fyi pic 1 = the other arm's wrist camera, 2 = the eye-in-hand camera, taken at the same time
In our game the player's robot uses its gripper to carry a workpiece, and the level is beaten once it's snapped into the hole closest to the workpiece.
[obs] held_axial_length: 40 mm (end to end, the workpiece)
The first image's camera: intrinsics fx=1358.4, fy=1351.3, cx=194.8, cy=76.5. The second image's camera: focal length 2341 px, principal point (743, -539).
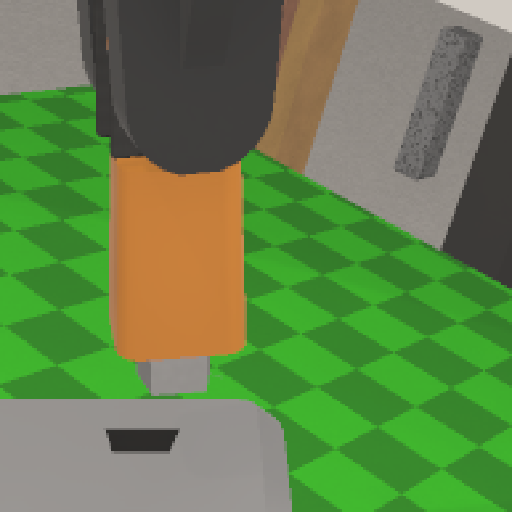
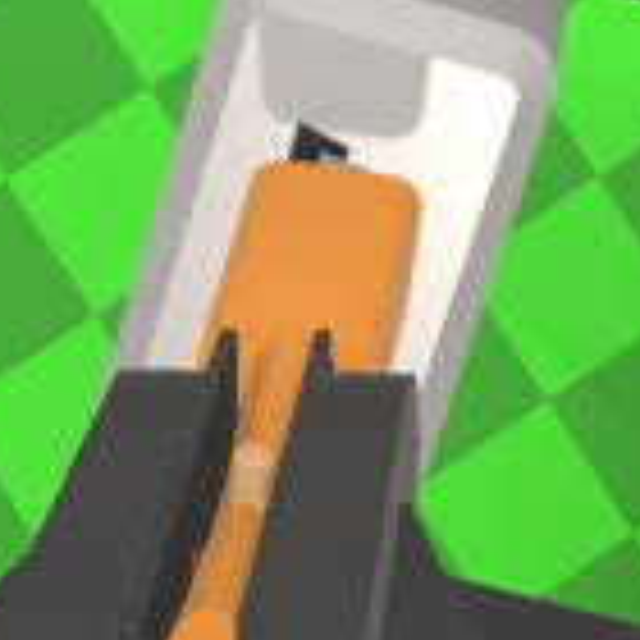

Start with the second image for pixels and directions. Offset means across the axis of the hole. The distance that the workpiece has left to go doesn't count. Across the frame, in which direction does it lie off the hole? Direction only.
right
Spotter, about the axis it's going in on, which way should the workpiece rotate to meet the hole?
Clockwise
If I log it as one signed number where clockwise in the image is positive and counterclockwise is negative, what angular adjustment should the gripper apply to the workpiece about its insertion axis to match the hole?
8°
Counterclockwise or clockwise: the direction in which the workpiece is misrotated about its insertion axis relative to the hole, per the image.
counterclockwise
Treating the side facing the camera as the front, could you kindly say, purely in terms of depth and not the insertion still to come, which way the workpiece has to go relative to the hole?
Toward the back
